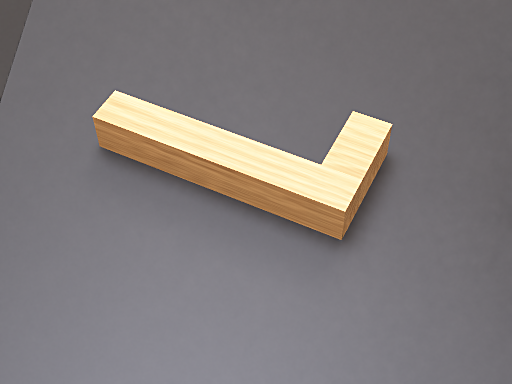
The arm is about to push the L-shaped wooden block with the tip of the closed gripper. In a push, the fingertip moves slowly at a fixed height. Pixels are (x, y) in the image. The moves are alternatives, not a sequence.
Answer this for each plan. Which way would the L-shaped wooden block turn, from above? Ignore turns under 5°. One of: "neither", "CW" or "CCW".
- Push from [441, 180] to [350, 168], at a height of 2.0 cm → neither
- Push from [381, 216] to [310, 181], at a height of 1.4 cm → neither
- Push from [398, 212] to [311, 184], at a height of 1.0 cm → neither
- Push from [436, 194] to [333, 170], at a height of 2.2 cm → neither
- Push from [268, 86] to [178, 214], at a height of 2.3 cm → CCW
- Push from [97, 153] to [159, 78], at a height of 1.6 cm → CW
